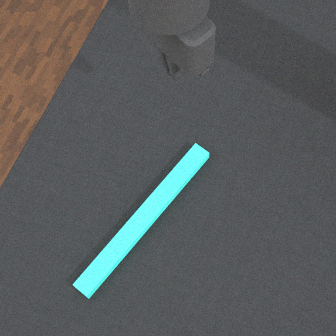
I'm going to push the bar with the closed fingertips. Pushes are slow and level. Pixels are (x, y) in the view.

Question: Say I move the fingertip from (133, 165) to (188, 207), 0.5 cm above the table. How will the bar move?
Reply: It slides, and turns clockwise by about 25° (seen from above).

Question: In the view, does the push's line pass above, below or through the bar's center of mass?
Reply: Above it

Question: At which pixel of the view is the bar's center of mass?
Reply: (144, 217)
